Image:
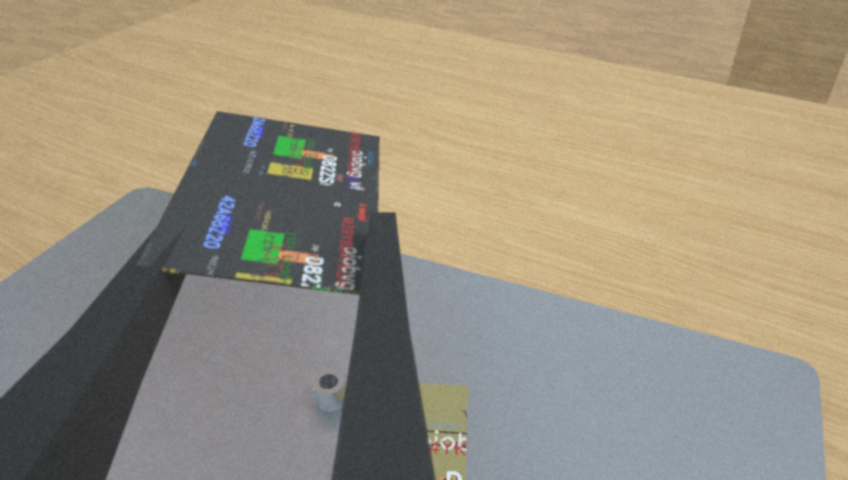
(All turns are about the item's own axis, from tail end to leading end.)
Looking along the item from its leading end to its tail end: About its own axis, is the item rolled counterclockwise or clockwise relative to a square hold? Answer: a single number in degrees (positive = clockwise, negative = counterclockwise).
-11

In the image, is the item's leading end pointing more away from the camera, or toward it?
Away
